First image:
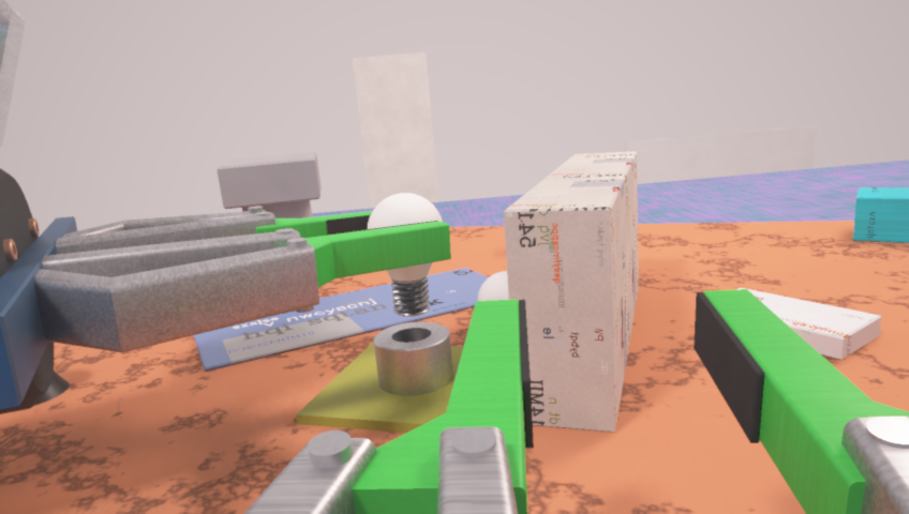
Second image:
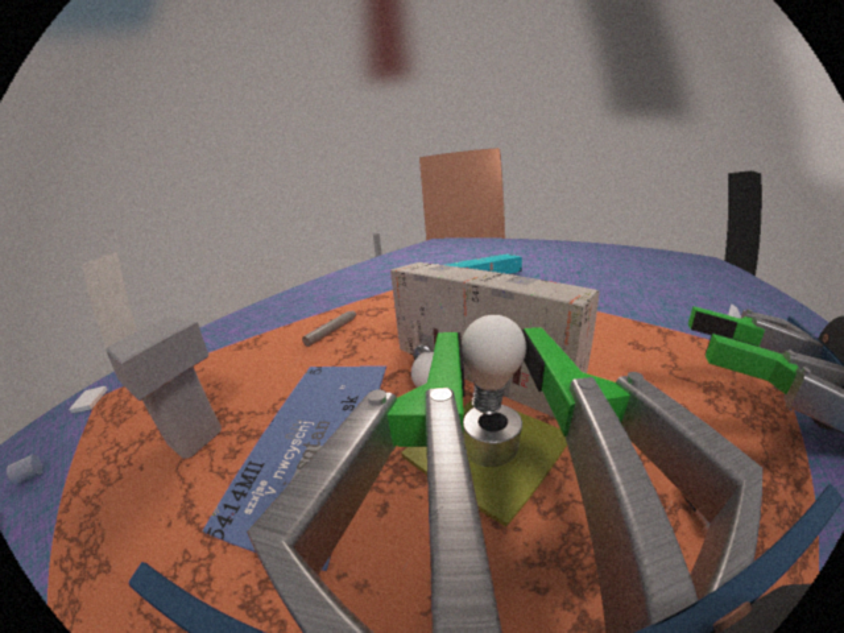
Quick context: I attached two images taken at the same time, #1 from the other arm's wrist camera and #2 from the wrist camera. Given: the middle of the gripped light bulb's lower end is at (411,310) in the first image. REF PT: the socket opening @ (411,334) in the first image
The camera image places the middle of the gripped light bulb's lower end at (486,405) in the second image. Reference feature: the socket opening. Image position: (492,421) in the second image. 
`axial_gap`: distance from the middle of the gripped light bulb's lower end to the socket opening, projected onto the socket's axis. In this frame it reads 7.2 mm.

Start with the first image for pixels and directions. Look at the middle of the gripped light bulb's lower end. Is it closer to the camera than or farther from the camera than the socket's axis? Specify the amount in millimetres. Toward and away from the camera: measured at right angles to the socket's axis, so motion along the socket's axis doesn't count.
3.1 mm farther
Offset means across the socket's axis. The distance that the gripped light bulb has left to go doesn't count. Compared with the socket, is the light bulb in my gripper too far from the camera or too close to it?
It's too far from the camera.
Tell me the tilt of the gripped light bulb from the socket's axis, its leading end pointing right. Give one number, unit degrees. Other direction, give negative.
-1
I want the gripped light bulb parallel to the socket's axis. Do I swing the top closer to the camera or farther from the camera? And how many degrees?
3° farther
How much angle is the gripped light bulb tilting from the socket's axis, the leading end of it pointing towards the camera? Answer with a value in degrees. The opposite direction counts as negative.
-3
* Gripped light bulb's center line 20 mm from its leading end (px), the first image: (407,250)
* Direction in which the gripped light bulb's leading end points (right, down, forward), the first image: [0.05, 0.95, 0.31]
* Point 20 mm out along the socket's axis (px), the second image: (495,381)
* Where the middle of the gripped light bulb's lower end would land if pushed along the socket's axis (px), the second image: (486,418)
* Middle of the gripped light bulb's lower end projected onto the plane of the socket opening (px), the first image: (414,331)
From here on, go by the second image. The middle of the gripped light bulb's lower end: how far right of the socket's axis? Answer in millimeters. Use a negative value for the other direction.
-2.8
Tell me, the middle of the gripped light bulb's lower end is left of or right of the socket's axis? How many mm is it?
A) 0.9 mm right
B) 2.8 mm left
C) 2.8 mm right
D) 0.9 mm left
B
